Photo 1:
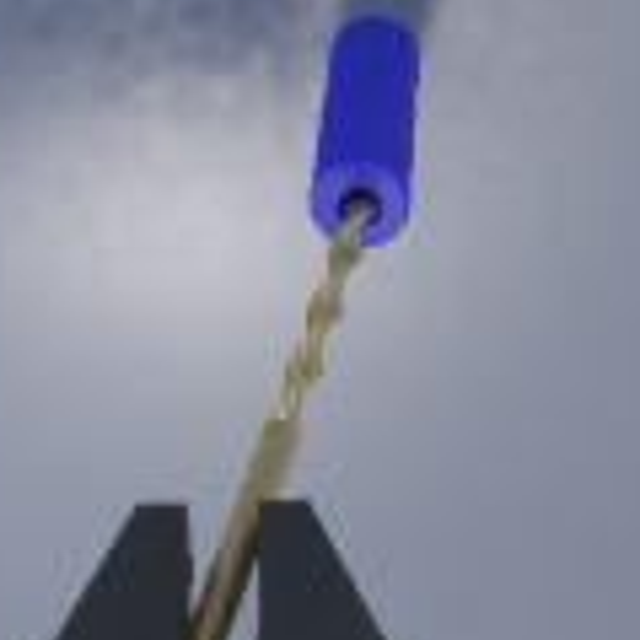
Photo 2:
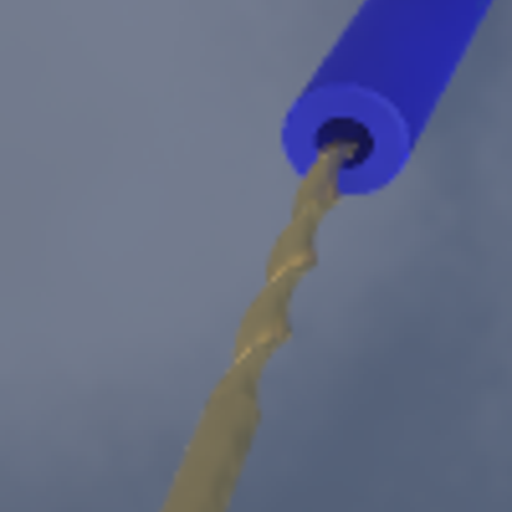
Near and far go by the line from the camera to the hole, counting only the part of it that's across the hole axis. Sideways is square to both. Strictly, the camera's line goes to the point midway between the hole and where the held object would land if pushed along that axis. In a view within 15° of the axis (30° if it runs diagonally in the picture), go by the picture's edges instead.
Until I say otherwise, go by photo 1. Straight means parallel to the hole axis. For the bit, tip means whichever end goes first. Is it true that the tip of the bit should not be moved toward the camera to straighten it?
Yes
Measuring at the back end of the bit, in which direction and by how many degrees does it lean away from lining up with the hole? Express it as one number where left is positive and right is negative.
+9°
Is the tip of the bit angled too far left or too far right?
Too far right
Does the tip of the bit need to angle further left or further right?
Further left
